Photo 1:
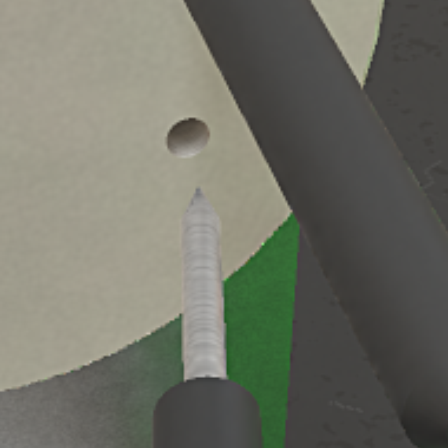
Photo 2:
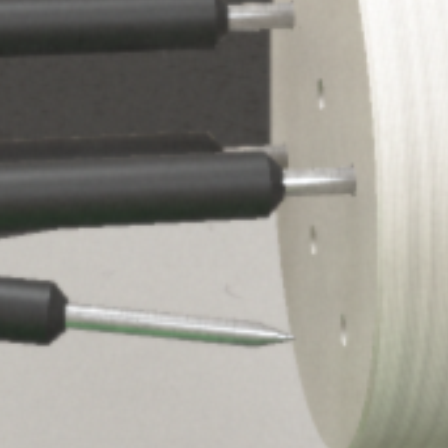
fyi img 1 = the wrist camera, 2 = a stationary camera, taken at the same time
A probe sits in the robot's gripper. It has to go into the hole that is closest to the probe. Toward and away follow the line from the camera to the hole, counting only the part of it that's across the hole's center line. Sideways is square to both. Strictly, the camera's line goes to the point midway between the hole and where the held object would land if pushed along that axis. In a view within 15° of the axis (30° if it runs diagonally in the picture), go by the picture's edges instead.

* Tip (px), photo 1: (198, 189)
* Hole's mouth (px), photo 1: (187, 137)
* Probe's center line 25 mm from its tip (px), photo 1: (205, 389)
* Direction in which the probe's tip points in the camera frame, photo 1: [0.00, -0.71, 0.70]
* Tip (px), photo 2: (295, 338)
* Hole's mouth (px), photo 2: (343, 330)
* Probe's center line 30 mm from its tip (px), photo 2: (35, 312)
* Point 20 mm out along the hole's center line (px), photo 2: (170, 340)
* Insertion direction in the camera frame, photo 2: [0.98, -0.07, 0.20]
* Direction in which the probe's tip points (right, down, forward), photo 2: [1.00, 0.10, 0.01]
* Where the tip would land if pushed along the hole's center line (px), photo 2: (342, 335)
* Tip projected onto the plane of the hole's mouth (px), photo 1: (180, 151)
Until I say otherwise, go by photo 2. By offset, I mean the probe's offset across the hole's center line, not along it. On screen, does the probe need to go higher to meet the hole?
Yes
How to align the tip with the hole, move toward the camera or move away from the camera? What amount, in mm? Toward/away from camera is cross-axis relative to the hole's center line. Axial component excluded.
Toward, 1 mm
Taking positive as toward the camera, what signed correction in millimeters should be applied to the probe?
+1 mm
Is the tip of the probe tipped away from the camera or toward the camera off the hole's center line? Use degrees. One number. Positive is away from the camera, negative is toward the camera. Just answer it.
-11
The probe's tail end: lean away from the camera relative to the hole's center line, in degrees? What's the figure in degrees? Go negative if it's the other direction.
11
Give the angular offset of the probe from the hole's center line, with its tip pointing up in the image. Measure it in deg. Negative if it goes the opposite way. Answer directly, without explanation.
-9
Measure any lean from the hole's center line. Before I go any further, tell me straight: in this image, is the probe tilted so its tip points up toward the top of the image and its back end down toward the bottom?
No
